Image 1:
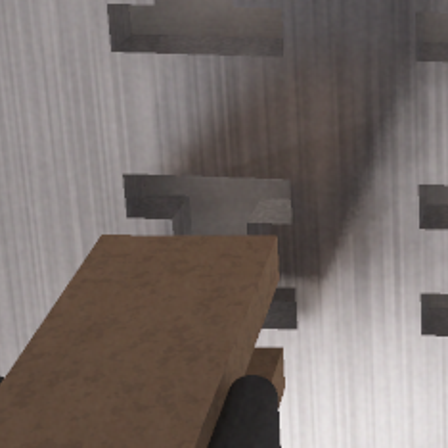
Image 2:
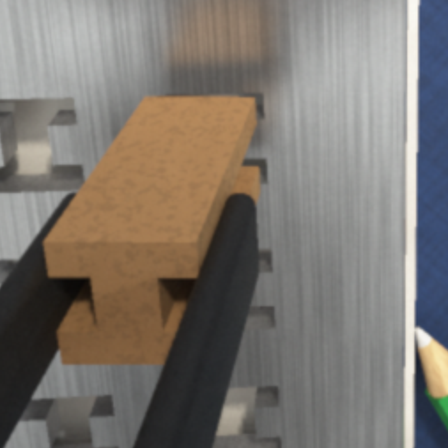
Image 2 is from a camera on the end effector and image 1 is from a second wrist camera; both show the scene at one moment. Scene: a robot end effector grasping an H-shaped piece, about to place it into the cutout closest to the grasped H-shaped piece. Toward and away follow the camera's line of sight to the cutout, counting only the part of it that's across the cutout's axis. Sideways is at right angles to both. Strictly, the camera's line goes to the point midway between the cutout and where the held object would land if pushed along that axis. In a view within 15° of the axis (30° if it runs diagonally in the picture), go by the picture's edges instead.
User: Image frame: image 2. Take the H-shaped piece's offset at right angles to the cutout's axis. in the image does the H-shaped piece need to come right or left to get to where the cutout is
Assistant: right
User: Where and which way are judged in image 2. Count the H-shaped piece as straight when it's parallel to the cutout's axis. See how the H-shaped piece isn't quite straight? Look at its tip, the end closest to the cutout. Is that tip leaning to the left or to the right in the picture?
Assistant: Right
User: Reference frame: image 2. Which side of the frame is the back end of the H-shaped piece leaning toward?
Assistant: Left
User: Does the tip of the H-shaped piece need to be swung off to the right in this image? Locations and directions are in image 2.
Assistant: No.
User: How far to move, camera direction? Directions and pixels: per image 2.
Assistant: 3 mm away from the camera.
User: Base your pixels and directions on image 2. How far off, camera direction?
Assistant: 3 mm too close to the camera.
